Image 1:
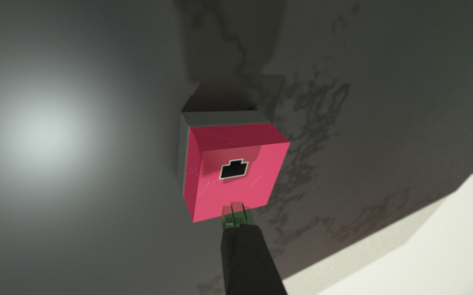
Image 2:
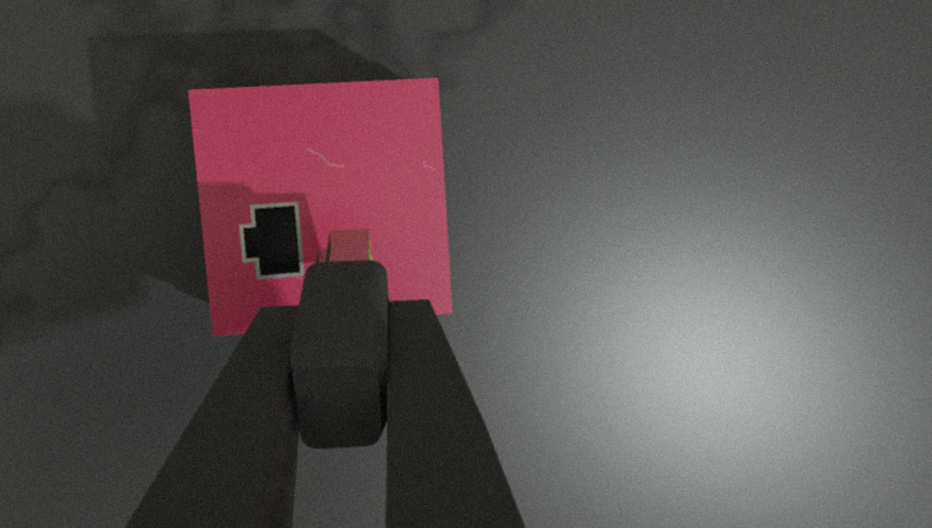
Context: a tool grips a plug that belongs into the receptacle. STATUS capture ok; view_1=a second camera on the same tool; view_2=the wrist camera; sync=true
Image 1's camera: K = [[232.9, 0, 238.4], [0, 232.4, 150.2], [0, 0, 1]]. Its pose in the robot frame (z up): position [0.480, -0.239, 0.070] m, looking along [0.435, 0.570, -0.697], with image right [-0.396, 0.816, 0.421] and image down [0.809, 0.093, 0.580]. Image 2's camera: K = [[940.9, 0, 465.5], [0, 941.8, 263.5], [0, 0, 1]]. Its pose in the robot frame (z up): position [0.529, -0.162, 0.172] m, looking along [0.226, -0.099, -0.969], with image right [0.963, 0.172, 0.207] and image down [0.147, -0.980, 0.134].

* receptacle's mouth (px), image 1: (233, 170)
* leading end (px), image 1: (235, 211)
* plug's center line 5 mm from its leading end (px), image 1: (236, 219)
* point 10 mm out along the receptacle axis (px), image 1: (243, 185)
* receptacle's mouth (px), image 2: (277, 240)
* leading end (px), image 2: (352, 260)
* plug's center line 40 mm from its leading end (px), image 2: (340, 393)
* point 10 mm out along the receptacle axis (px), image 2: (278, 247)
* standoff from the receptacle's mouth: 13.0 mm
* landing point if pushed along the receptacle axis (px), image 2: (345, 251)
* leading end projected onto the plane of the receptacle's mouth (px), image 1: (223, 190)
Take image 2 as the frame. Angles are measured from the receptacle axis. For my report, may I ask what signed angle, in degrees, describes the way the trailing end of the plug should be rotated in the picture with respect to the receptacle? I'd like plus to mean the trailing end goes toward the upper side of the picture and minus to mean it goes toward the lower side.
+18°
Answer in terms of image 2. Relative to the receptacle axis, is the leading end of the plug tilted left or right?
right
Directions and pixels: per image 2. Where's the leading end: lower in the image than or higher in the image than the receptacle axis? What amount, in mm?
lower, 2.2 mm
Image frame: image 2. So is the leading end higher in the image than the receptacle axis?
no
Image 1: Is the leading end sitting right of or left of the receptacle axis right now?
left
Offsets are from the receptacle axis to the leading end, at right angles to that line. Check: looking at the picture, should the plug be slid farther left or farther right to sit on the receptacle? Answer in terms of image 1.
Farther right
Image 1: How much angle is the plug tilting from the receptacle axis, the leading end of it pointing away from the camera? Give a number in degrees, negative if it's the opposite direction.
+17
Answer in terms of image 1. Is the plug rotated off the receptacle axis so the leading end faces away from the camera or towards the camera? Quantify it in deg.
away, 17 deg
